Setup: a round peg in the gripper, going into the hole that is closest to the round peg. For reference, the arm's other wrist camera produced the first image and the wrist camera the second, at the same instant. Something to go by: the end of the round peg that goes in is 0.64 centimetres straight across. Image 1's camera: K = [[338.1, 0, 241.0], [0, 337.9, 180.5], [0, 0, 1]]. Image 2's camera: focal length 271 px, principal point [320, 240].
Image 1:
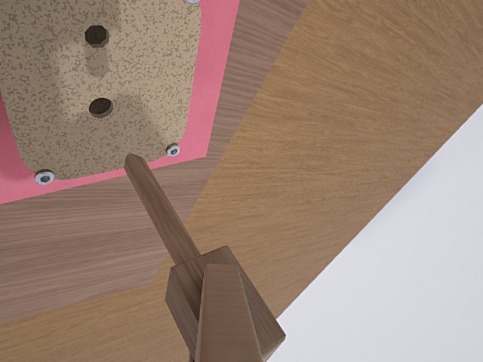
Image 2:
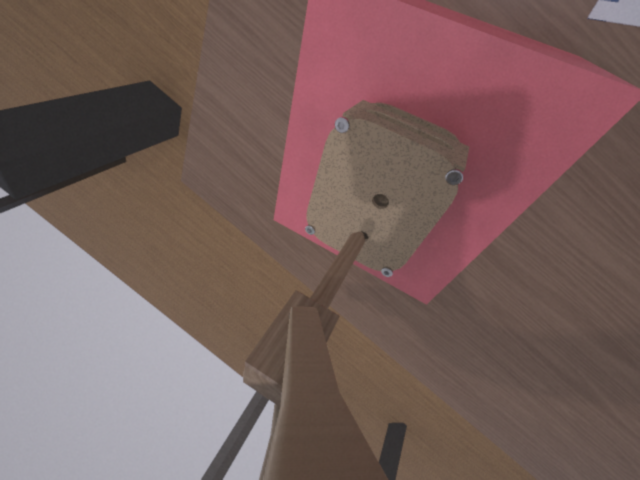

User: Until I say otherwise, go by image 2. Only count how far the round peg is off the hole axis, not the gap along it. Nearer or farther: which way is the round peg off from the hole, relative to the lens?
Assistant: Farther
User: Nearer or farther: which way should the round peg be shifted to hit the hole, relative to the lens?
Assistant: Nearer
